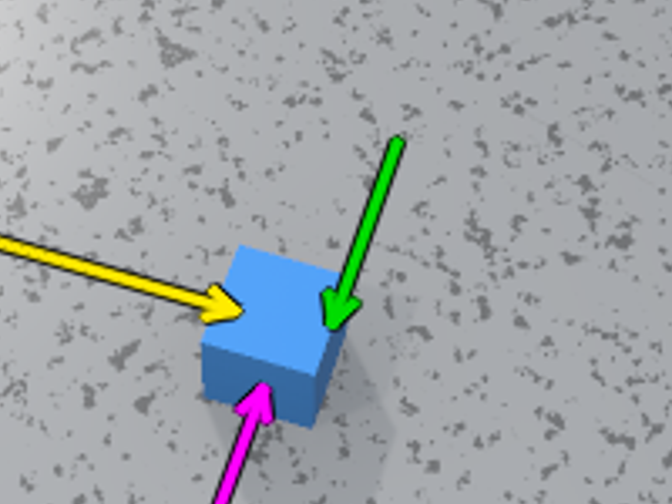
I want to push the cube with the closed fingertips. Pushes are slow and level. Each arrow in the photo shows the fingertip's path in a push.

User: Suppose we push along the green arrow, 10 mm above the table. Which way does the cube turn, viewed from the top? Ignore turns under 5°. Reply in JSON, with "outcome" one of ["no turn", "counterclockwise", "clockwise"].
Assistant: {"outcome": "clockwise"}
